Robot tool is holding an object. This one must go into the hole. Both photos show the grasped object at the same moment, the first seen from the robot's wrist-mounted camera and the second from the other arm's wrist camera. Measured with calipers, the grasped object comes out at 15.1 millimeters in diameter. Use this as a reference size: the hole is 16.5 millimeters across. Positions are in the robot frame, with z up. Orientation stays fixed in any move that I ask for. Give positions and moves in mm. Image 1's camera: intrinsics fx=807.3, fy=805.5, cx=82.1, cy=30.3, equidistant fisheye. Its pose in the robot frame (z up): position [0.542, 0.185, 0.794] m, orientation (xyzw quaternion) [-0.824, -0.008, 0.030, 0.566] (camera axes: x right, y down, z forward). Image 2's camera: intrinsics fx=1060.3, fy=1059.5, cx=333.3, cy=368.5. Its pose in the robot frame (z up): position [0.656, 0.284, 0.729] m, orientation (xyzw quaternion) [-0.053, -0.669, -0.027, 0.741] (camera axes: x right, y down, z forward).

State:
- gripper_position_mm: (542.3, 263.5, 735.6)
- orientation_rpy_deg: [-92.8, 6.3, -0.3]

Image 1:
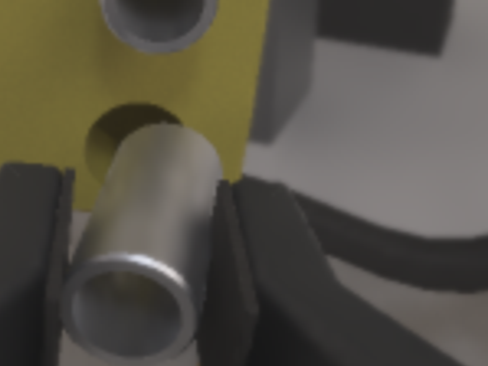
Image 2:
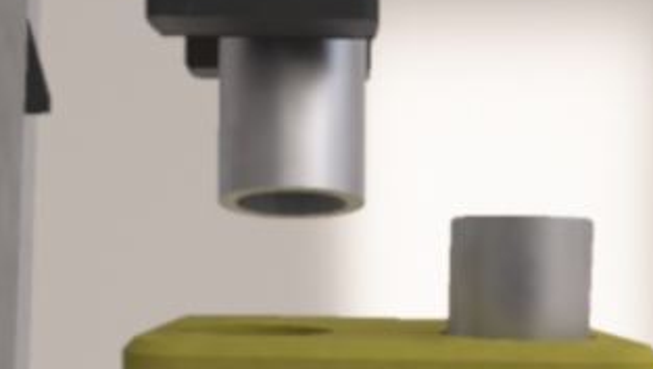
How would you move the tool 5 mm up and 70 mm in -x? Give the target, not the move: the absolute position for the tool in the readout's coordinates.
(472.3, 263.5, 740.6)
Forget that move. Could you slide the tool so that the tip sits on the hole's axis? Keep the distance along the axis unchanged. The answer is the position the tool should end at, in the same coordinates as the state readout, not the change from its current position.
(538.4, 263.3, 732.3)
